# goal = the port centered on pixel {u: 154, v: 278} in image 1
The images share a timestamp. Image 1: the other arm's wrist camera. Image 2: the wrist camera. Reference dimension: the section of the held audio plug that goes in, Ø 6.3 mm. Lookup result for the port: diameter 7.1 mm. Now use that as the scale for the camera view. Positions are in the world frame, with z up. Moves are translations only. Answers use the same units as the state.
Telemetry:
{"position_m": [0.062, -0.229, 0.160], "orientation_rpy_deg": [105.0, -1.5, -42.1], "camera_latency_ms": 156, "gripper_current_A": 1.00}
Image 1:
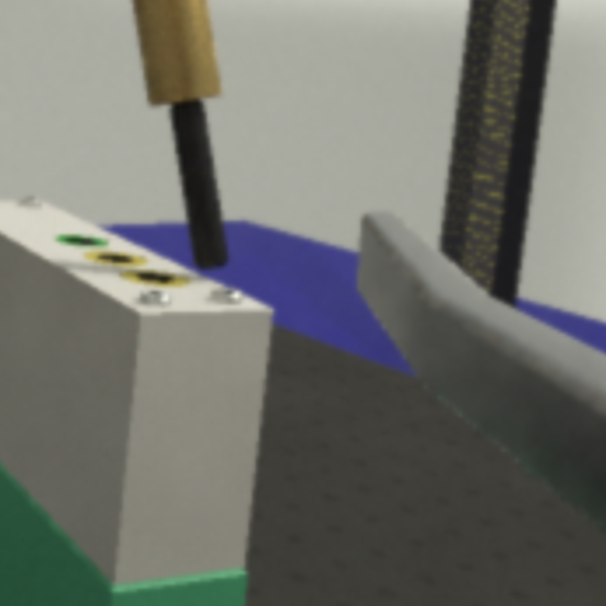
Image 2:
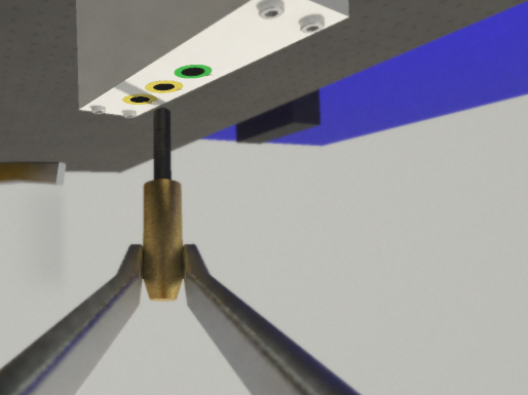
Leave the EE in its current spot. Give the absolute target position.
[0.062, -0.229, 0.160]
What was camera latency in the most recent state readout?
156 ms
